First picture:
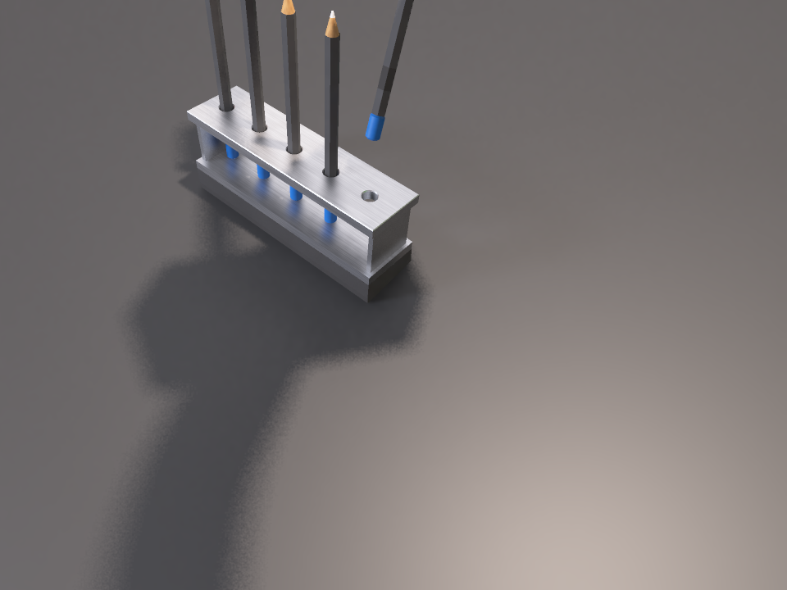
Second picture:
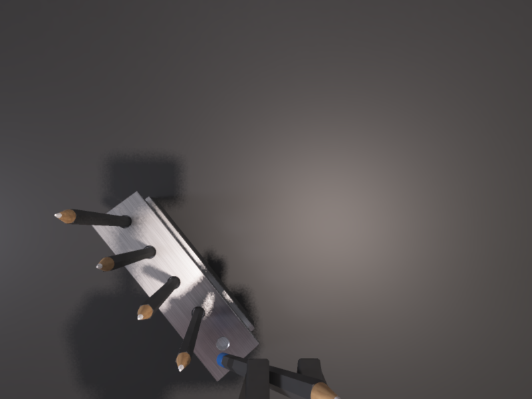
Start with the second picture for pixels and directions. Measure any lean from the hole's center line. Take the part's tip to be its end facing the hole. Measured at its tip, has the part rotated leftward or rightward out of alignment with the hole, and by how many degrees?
Leftward, 14°
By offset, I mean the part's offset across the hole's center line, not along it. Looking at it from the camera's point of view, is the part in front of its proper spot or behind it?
front
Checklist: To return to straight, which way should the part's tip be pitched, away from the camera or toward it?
The tip should be pitched 16° toward the camera.
